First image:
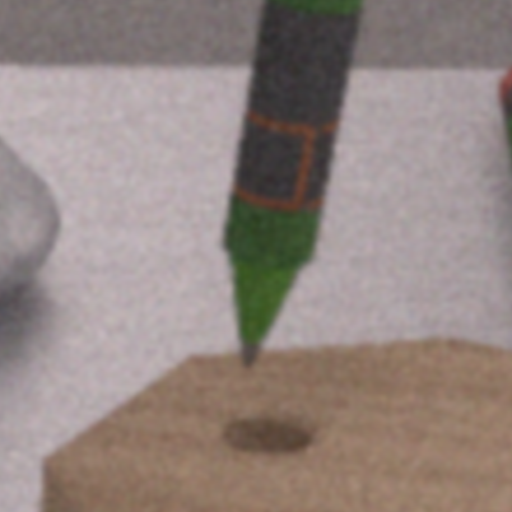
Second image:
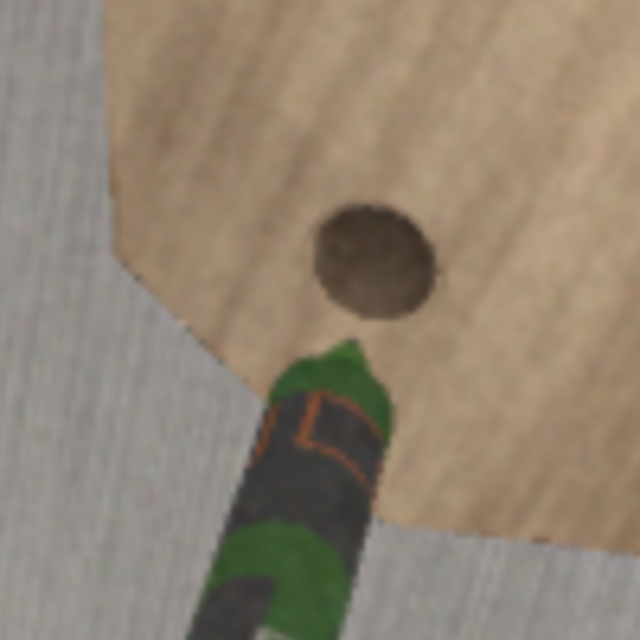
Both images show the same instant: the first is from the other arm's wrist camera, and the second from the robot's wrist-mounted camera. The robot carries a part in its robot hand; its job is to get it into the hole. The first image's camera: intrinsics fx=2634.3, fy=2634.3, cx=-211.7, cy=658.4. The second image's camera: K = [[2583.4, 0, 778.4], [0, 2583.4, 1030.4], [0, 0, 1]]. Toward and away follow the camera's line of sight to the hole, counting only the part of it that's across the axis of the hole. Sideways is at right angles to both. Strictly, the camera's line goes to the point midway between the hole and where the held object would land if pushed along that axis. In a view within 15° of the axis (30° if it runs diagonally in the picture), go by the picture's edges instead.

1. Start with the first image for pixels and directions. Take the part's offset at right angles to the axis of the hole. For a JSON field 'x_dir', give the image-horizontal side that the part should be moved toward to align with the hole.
right

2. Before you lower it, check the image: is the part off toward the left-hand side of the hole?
Yes

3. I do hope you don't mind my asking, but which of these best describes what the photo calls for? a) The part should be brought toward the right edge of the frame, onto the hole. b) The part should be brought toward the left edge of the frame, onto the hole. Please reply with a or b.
a

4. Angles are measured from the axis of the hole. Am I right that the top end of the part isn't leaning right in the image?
No

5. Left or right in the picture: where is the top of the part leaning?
Right

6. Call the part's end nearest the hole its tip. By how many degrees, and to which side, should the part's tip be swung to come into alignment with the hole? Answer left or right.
4 degrees, right
